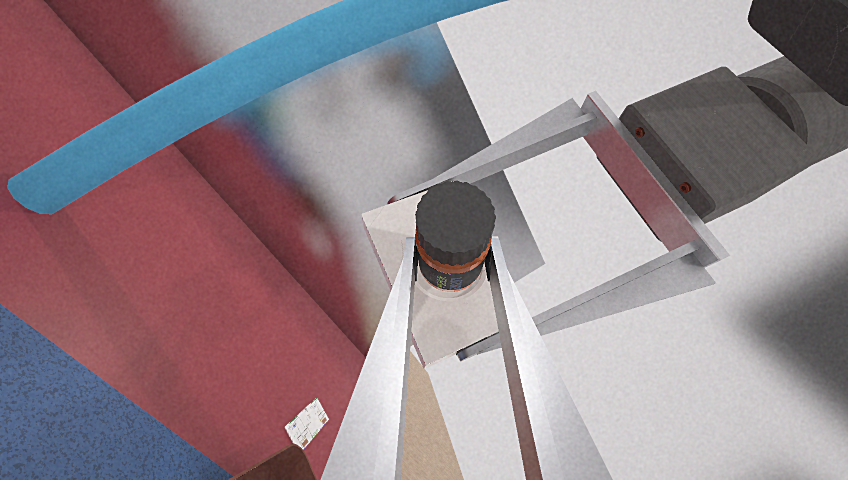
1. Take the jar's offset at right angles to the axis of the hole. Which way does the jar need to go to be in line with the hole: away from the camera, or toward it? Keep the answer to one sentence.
It needs to go away from the camera.
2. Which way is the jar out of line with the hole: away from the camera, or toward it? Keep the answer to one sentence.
It is out of line toward the camera.
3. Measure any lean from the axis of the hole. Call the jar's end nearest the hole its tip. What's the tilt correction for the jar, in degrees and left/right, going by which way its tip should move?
4° left
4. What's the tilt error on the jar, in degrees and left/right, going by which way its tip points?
4° right
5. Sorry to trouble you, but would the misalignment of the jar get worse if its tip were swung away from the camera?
Yes
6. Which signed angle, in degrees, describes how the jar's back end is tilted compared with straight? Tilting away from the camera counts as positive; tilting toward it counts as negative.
-3°
